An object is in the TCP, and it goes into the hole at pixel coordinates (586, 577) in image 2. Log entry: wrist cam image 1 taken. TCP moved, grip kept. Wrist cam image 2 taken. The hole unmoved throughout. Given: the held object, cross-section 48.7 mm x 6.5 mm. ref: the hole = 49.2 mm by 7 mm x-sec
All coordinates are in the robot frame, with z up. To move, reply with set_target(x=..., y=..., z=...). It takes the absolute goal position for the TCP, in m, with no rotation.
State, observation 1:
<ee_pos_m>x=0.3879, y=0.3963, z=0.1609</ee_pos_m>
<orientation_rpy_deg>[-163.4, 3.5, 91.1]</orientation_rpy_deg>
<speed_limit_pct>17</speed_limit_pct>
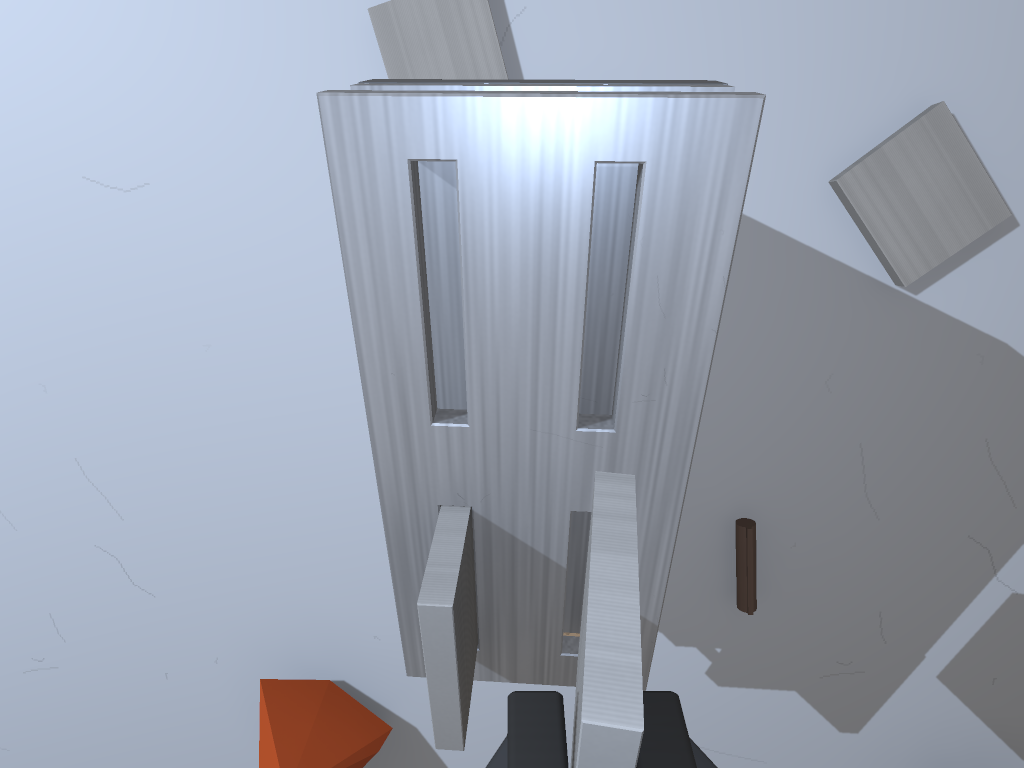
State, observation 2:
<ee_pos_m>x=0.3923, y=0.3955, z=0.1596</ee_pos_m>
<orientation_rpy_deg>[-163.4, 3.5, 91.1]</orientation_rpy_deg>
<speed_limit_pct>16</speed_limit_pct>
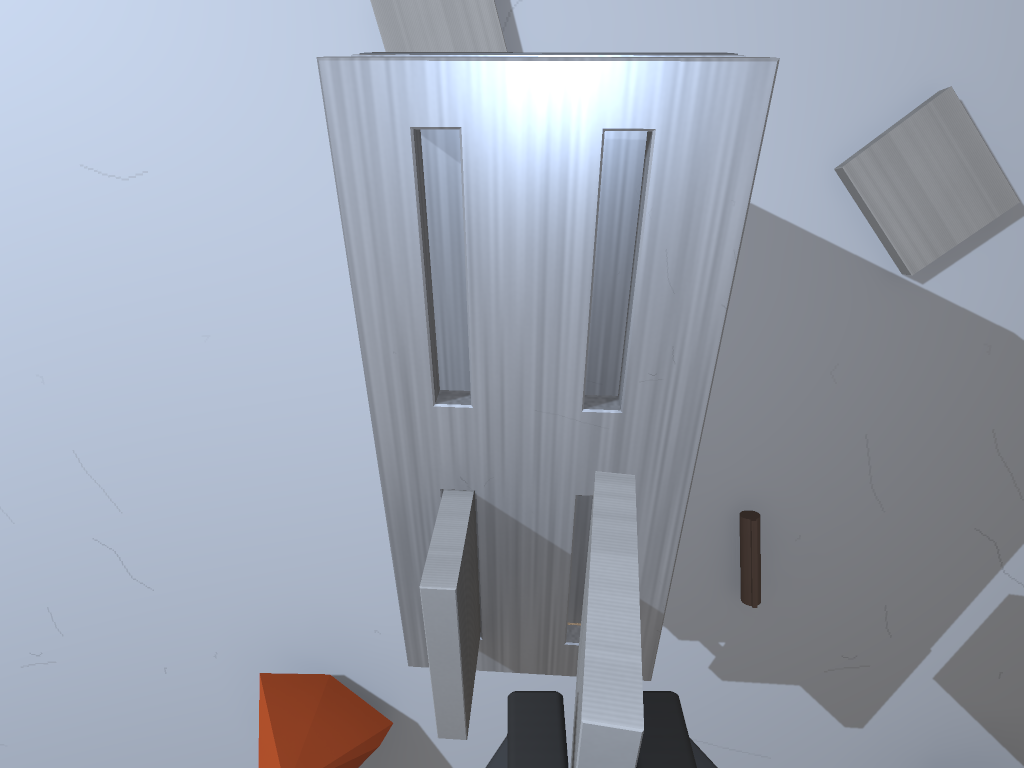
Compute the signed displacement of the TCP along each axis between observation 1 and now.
x=0.0044, y=-0.0008, z=-0.0013
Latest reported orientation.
[-163.4, 3.5, 91.1]
